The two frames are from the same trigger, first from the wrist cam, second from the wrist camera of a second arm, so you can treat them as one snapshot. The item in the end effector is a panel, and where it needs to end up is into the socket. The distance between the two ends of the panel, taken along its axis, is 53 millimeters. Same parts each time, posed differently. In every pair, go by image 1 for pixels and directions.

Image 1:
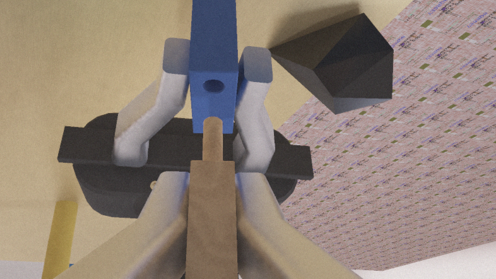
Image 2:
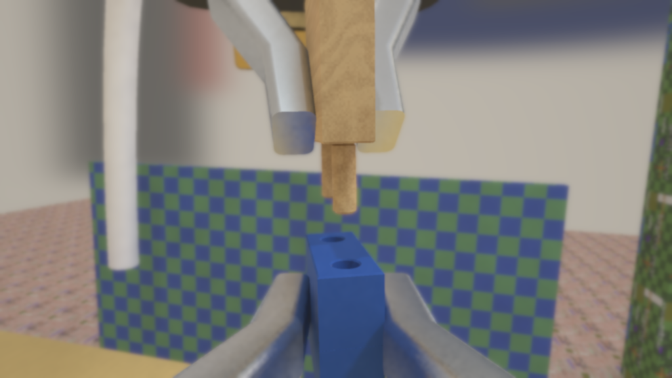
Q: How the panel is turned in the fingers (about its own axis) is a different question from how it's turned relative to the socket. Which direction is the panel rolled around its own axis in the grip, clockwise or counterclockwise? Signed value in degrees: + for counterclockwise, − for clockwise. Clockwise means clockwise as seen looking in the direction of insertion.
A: 0
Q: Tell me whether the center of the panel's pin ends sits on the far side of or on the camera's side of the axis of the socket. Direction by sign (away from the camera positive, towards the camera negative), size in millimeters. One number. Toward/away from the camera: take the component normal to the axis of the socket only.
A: 0
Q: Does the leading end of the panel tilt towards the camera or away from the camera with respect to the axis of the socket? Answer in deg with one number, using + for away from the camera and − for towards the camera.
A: 0
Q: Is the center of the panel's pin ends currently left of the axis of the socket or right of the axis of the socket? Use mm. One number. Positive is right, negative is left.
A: 0

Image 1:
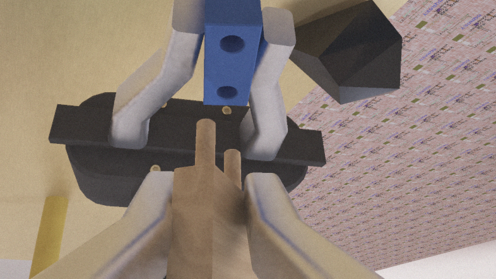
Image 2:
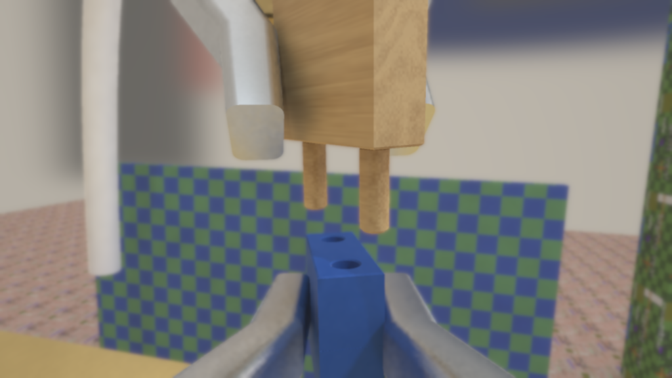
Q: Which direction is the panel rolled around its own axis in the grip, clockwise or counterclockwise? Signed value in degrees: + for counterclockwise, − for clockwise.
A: +23
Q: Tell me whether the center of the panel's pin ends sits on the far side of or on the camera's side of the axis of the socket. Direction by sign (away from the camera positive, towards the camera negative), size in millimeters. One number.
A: +17
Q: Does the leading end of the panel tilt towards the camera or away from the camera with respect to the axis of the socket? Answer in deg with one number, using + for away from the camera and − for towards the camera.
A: -3
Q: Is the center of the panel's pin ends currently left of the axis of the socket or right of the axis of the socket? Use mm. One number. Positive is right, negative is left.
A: -3

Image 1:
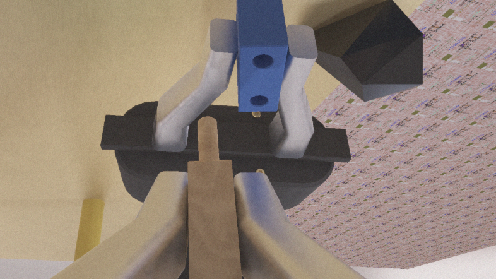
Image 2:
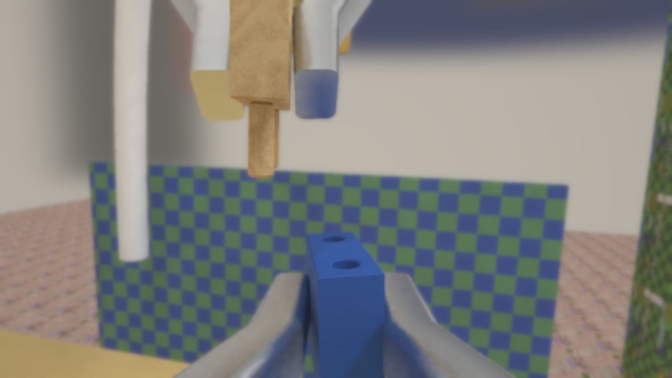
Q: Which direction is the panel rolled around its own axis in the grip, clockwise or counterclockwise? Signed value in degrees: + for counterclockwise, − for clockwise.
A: 0
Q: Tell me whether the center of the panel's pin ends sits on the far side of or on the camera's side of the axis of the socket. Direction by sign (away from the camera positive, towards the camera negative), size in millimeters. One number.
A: 0
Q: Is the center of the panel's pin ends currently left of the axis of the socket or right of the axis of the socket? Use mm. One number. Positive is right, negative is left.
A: -18

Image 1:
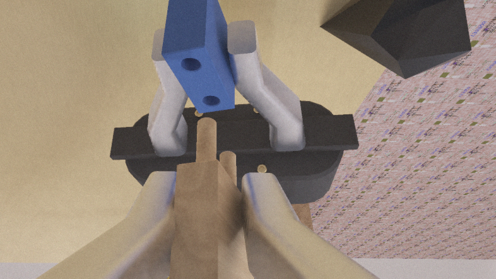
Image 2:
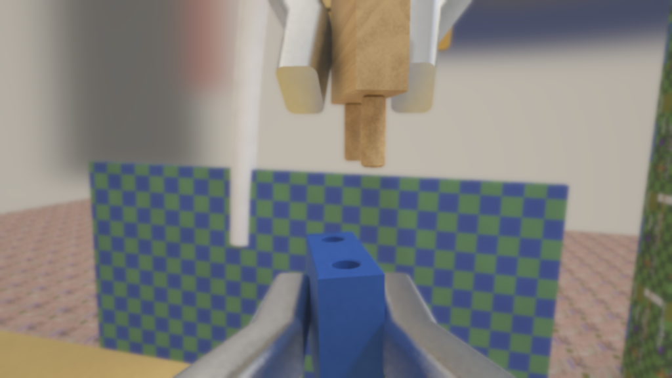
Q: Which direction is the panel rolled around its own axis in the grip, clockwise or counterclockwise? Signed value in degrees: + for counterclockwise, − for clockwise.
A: +18
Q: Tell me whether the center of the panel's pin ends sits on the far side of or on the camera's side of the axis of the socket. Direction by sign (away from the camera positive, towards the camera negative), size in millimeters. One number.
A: -2
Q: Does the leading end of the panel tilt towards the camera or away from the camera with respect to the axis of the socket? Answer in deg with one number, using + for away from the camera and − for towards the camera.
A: 0
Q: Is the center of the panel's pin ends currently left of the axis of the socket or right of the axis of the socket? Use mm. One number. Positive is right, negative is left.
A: +6

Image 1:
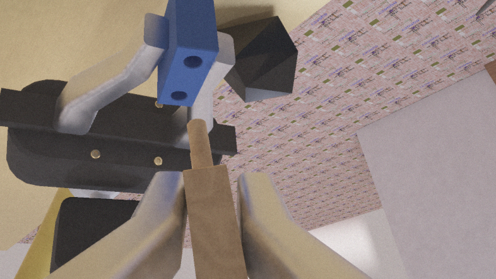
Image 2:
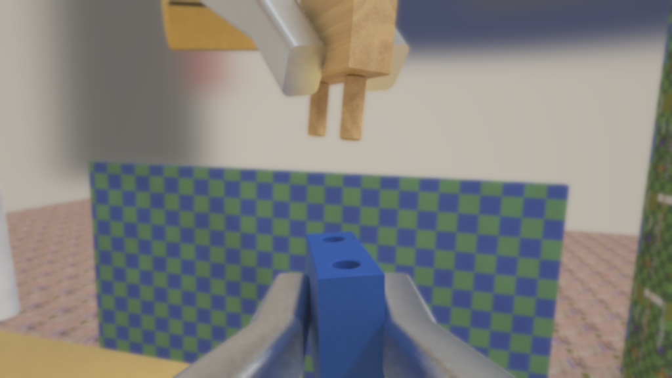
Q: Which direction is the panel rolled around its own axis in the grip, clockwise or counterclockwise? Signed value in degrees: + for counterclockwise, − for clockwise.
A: 0
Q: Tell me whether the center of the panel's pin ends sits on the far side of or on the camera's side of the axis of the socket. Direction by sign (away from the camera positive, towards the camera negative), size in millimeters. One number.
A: -9
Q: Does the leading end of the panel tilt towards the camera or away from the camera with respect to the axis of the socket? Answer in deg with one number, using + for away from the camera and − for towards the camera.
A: -3
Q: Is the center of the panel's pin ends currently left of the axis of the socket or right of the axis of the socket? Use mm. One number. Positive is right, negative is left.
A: +3

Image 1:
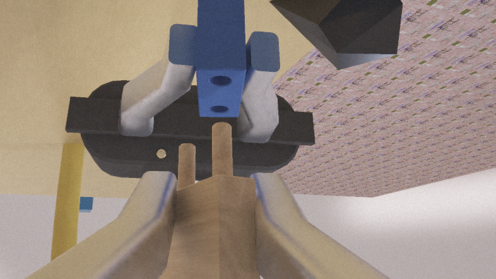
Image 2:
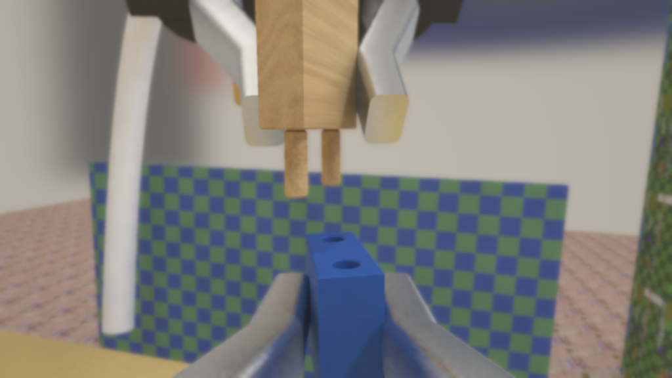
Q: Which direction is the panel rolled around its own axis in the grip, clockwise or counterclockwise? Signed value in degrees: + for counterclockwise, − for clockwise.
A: -29
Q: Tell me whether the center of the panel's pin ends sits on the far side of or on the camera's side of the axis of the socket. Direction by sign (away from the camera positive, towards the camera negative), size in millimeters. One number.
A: -4
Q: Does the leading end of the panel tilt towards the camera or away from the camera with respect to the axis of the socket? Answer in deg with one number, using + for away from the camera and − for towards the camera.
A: -1
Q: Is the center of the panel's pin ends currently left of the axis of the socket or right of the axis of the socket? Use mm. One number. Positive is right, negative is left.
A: -5
